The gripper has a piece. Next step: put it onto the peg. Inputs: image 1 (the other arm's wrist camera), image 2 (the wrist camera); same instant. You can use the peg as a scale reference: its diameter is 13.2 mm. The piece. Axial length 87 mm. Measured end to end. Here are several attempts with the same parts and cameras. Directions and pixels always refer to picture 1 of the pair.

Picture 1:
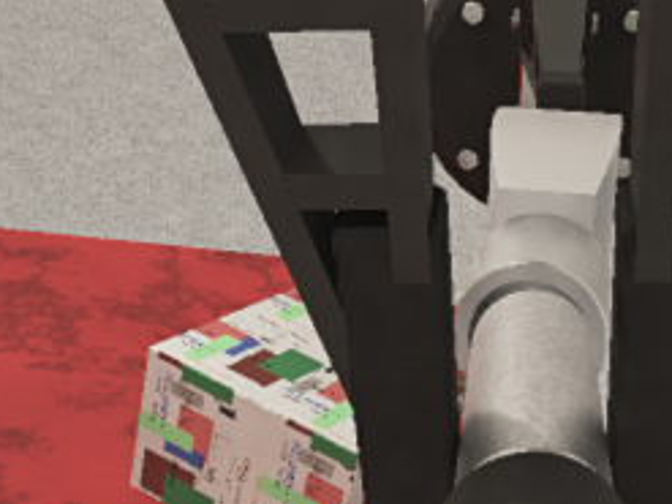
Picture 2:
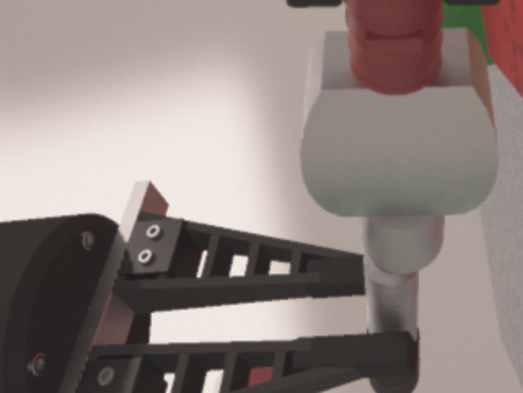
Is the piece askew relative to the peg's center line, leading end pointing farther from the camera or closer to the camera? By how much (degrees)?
1° farther

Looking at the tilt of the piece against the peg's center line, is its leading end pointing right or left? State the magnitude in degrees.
4° left

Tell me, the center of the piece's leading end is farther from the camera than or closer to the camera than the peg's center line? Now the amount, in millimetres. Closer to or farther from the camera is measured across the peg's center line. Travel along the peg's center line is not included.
3 mm farther
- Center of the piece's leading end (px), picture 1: (528, 338)
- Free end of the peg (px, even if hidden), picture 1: (532, 342)

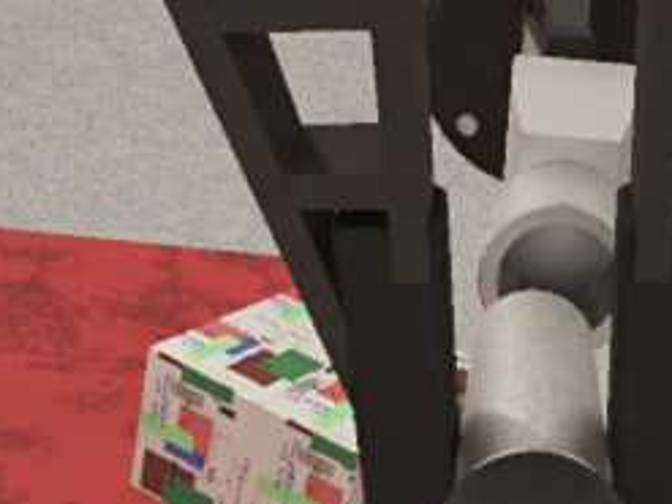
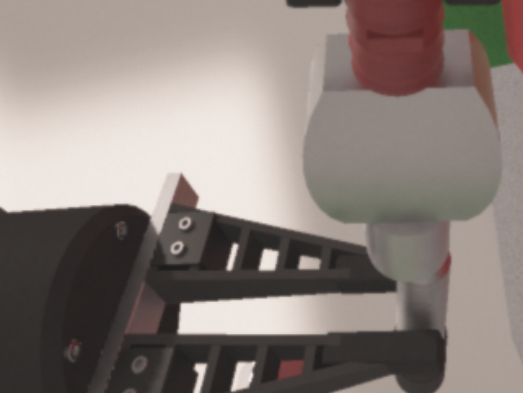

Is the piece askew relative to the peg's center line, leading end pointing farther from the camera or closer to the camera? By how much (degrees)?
2° farther

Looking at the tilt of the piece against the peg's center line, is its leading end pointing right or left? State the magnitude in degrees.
3° left

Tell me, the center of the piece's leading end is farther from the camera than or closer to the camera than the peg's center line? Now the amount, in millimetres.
3 mm closer
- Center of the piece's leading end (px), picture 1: (557, 283)
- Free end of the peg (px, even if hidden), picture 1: (532, 342)

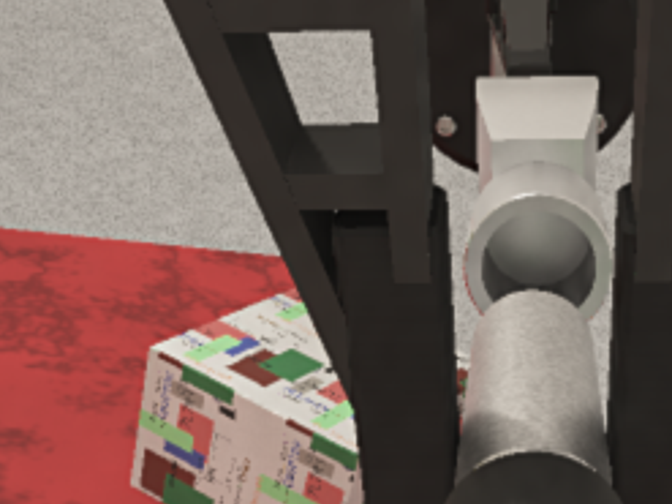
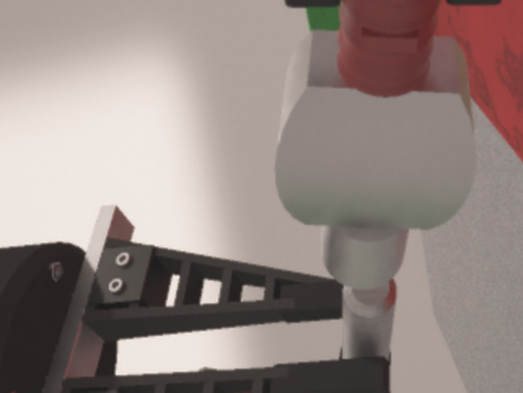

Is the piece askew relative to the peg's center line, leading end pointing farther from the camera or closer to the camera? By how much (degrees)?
2° closer

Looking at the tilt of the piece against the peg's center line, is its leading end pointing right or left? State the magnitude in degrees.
0°

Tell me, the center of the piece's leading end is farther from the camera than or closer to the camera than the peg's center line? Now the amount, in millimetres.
2 mm closer
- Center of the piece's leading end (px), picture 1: (538, 268)
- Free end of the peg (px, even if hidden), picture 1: (532, 342)

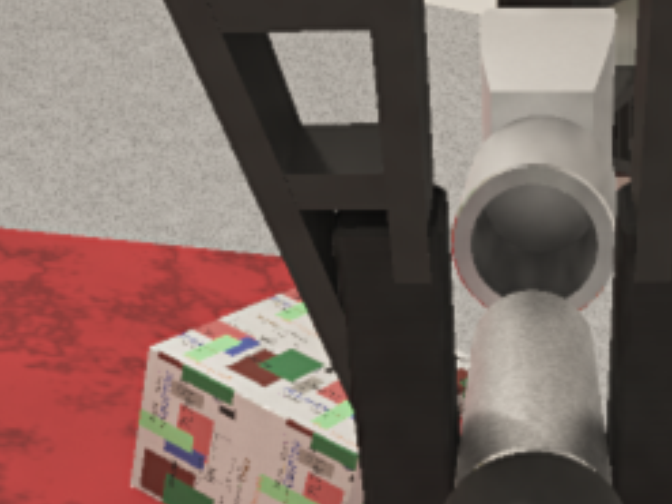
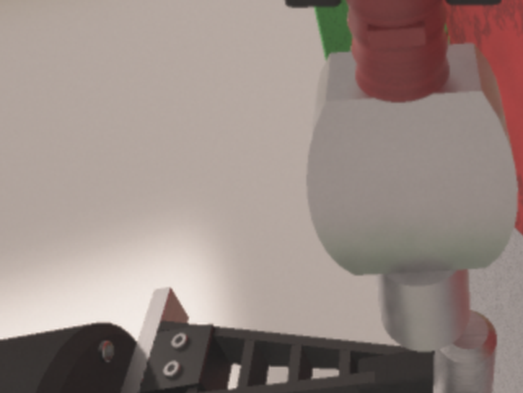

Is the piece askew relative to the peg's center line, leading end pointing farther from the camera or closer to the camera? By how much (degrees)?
4° farther

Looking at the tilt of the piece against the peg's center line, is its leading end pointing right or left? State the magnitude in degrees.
3° left

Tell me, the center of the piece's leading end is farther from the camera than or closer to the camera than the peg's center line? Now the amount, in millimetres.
9 mm closer
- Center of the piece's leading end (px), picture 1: (534, 246)
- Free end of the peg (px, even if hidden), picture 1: (532, 342)

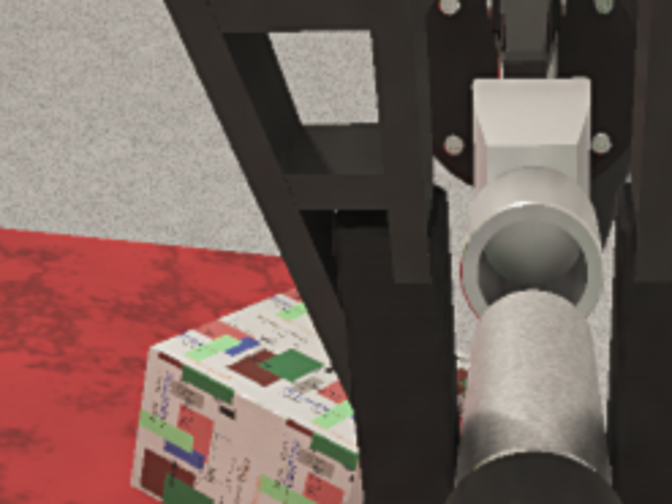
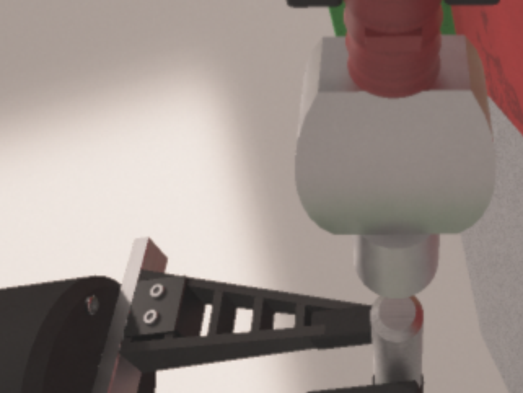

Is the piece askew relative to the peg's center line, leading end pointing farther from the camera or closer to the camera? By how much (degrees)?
0°

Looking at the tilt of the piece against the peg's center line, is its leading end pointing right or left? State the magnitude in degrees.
0°

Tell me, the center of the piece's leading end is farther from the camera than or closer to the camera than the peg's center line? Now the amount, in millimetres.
0 mm
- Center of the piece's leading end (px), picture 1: (532, 274)
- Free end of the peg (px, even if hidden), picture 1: (532, 342)

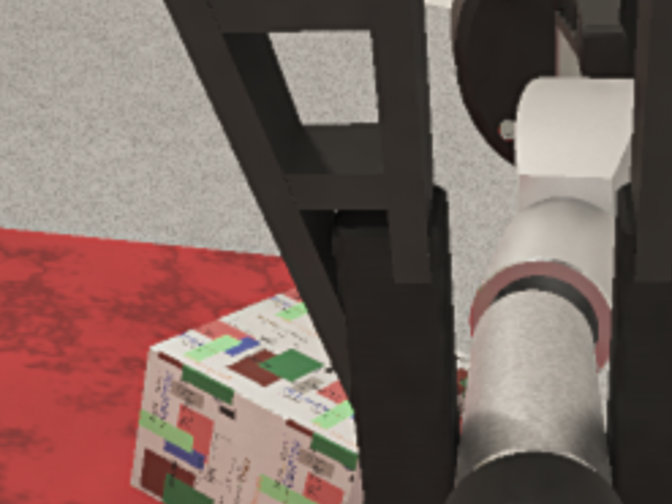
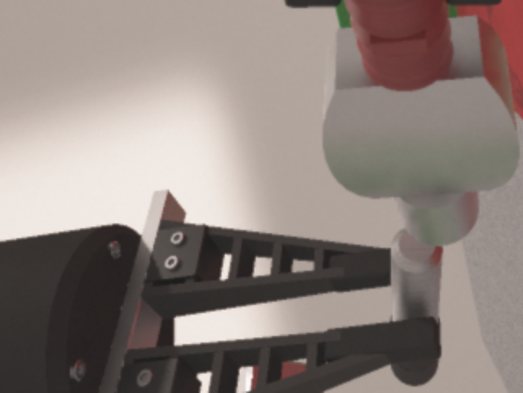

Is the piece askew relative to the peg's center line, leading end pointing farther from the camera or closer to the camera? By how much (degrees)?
7° farther

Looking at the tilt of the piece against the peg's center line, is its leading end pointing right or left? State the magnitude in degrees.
9° left

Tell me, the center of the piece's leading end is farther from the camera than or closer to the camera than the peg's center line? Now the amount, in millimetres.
5 mm farther
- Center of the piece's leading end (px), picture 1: (542, 328)
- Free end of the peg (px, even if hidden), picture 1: (532, 342)
